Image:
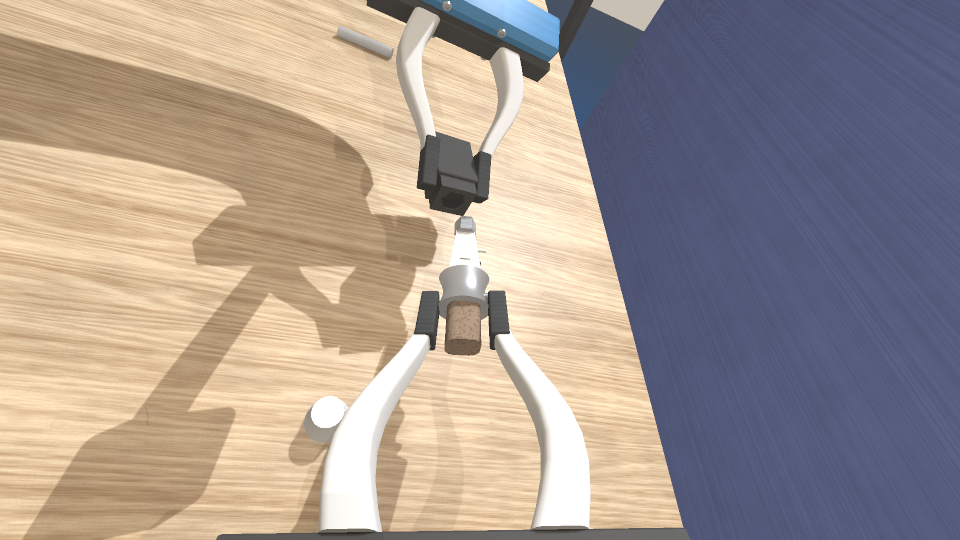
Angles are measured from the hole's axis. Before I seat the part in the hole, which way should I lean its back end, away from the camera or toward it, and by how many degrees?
Away from the camera, by 9.4 degrees.
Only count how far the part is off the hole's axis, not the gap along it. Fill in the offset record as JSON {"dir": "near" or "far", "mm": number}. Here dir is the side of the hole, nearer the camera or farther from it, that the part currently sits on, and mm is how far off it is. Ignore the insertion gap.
{"dir": "far", "mm": 14.5}
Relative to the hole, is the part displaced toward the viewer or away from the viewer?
Away from the viewer
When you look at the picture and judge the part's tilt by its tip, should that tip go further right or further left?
The tip should go further left.
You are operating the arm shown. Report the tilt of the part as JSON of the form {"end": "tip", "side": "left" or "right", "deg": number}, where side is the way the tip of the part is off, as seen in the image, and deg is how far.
{"end": "tip", "side": "right", "deg": 7.3}
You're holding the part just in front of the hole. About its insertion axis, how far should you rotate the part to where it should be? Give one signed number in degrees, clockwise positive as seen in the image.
+18.1°
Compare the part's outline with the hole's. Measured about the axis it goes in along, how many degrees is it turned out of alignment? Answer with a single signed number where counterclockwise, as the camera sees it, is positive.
+18.1 degrees
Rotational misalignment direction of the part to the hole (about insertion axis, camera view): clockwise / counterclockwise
counterclockwise
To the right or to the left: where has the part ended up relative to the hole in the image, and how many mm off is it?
To the right, 4.8 mm
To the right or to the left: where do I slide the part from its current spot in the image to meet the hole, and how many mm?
To the left, 4.8 mm
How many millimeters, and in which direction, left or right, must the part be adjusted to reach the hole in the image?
4.8 mm, left
